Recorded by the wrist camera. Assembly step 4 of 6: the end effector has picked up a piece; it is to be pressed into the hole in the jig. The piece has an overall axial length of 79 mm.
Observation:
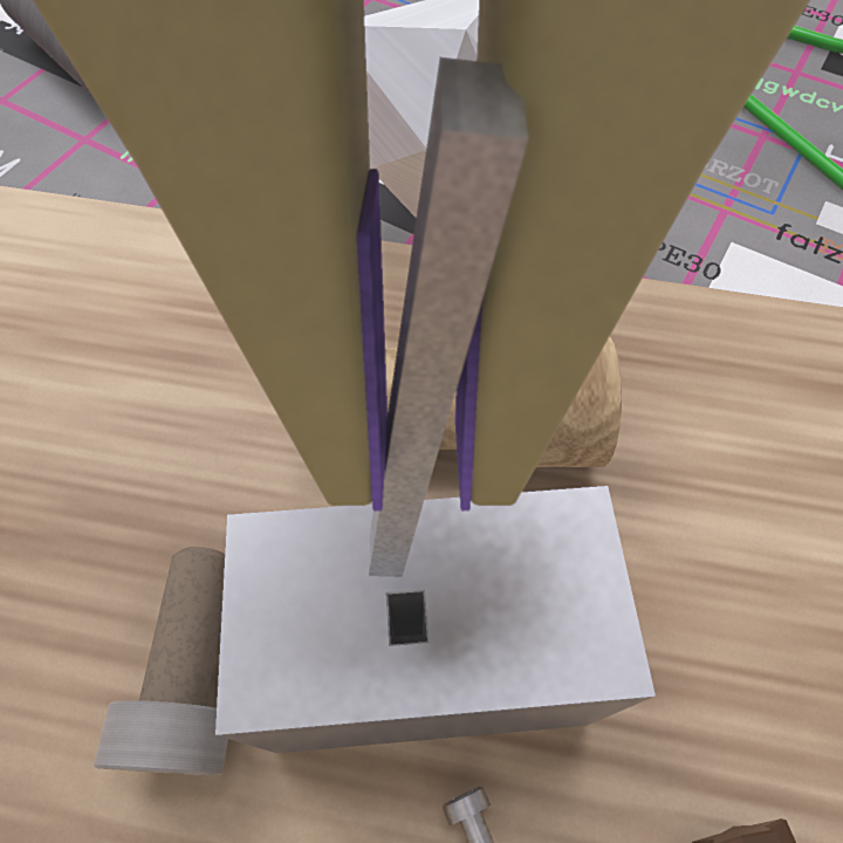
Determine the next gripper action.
Swing the piece's rear end 7° left and 3° down in the image, pivoting on its tip. Roll it 5° counterclockwise, as seen from its rear end. Move the piece 3 mm right and 7 mm down in the image. Then slide it straight in.
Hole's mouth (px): (407,617)
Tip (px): (386,553)
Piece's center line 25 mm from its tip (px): (400,482)
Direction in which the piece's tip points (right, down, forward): [-0.12, 0.52, 0.84]
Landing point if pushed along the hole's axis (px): (389,574)
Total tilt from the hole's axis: 8°
